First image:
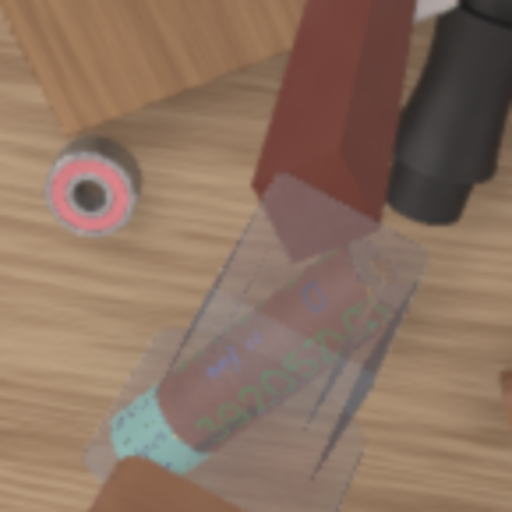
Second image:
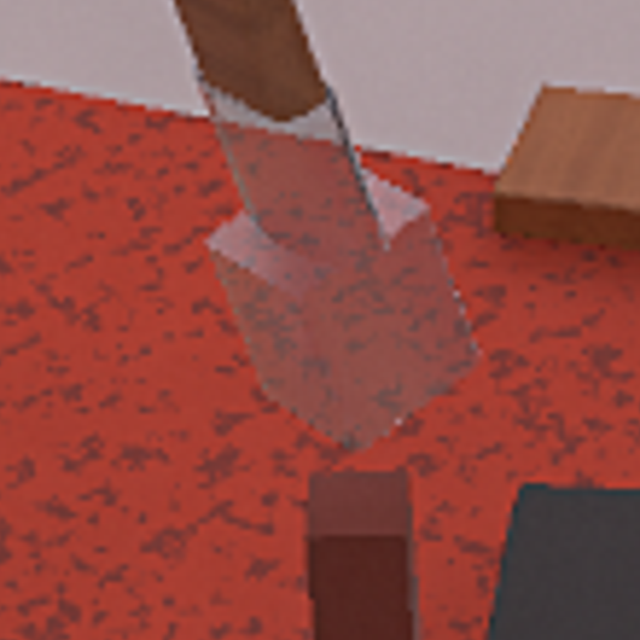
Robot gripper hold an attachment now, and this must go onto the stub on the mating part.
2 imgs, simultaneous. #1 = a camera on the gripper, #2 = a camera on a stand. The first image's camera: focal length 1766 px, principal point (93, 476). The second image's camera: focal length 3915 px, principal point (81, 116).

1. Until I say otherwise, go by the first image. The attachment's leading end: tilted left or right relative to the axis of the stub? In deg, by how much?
right, 9°
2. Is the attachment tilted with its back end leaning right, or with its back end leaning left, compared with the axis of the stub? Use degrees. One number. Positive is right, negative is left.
-9
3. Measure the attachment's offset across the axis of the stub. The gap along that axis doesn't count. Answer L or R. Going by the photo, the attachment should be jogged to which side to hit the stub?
L
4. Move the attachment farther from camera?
Yes
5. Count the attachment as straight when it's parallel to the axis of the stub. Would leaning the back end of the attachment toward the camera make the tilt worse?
No
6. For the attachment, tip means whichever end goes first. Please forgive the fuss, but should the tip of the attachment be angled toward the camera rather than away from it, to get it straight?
No
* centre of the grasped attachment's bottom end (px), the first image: (322, 269)
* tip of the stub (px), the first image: (315, 207)
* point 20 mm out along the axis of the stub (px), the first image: (290, 315)
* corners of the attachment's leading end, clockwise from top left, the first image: (280, 167), (435, 250), (362, 364), (218, 286)
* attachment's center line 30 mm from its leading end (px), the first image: (207, 492)
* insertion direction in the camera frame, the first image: [0.20, -0.58, 0.79]
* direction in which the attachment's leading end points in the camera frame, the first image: [0.38, -0.64, 0.67]
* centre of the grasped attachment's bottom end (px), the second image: (373, 379)
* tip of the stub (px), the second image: (356, 503)
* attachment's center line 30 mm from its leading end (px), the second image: (272, 108)
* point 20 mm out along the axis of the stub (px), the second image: (341, 325)
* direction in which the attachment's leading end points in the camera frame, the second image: [0.32, 0.80, 0.51]
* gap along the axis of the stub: 13.8 mm
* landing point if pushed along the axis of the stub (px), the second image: (383, 502)
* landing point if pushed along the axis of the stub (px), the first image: (338, 197)
